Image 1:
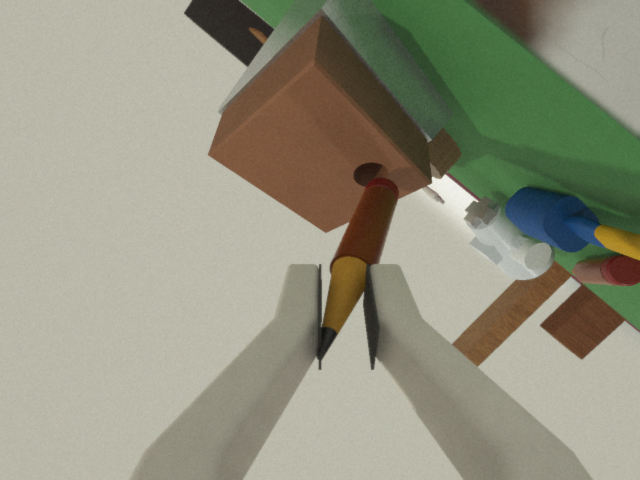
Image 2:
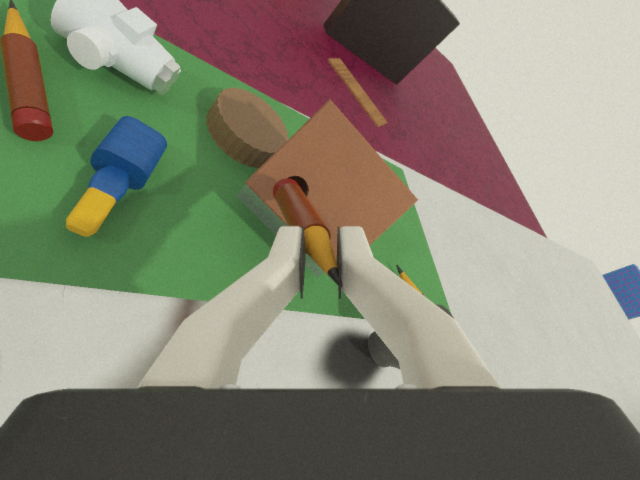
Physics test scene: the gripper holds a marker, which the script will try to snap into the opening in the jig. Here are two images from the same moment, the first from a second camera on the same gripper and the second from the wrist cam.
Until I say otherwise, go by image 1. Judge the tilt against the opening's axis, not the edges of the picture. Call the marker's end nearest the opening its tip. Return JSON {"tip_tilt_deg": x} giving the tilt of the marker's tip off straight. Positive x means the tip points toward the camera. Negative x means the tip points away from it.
{"tip_tilt_deg": -22}

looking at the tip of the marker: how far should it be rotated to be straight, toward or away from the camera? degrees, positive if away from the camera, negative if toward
-22°

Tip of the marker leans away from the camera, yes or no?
Yes

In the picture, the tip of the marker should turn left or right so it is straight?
left

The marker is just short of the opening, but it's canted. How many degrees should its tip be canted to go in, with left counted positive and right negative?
+11°

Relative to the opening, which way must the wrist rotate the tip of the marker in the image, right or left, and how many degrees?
Left, 11 degrees

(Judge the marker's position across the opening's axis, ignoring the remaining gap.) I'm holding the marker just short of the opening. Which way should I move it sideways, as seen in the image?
Left.

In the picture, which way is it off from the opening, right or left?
right
